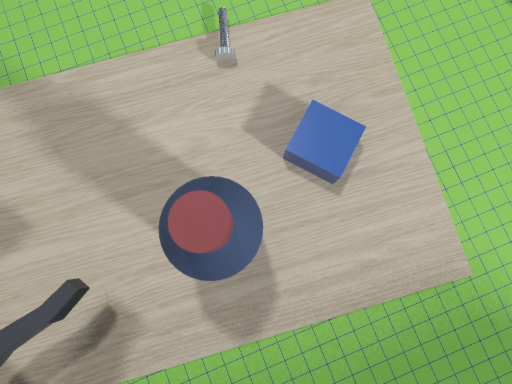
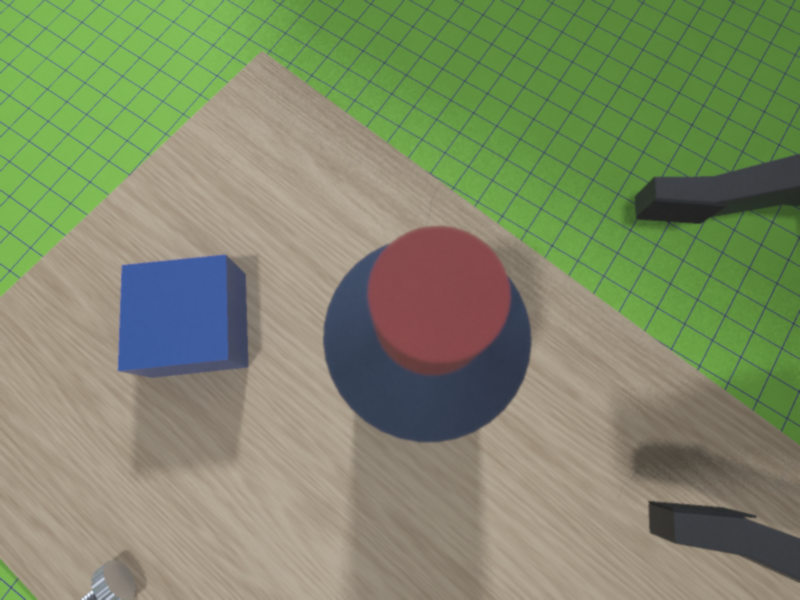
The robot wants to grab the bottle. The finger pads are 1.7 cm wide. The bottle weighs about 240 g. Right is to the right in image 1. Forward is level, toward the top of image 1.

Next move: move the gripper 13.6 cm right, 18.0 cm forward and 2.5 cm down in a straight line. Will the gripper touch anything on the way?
Yes
